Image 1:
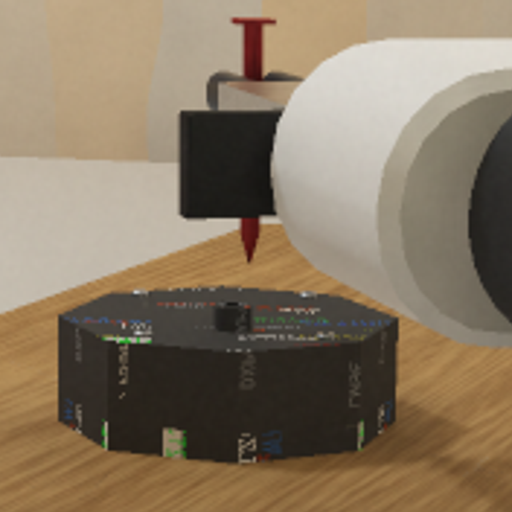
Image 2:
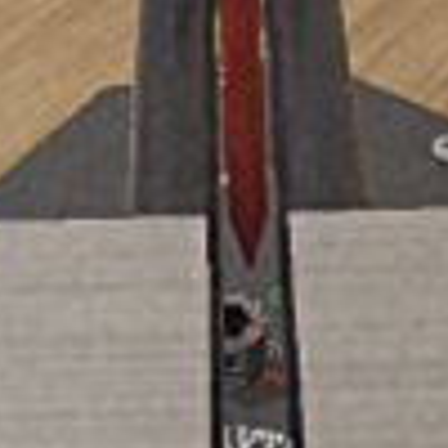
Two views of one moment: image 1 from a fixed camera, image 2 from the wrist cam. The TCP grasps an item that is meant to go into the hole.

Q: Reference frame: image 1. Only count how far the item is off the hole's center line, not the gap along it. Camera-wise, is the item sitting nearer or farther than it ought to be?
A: nearer

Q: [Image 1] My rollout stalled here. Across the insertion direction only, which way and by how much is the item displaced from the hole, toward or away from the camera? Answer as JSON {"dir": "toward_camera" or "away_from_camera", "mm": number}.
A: {"dir": "toward_camera", "mm": 2.1}

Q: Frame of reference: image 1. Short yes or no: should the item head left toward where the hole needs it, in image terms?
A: Yes
